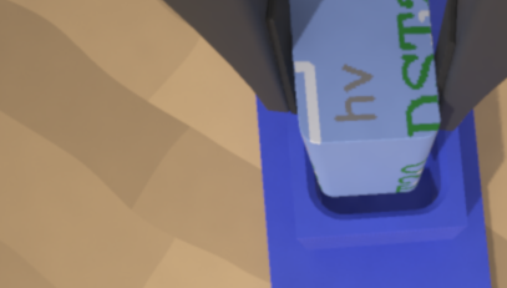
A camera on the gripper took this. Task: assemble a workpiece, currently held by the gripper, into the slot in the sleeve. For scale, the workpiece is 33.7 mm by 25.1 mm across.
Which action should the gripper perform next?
It's lined up and straight, so push it straight in.
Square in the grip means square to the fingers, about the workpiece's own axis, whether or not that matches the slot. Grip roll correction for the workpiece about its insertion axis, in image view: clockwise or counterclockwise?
clockwise
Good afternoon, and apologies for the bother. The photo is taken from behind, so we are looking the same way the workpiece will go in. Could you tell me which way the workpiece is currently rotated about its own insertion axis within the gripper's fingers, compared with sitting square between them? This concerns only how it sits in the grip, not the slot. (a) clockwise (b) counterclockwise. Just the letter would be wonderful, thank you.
b
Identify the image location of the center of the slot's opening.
x=374, y=131
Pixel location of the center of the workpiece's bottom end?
x=364, y=129
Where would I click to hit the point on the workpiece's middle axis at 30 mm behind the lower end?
x=364, y=63
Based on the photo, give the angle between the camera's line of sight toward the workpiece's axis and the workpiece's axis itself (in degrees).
23°
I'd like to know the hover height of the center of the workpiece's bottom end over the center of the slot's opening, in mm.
1 mm
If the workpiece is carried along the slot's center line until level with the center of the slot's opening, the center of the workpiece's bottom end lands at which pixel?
x=364, y=130
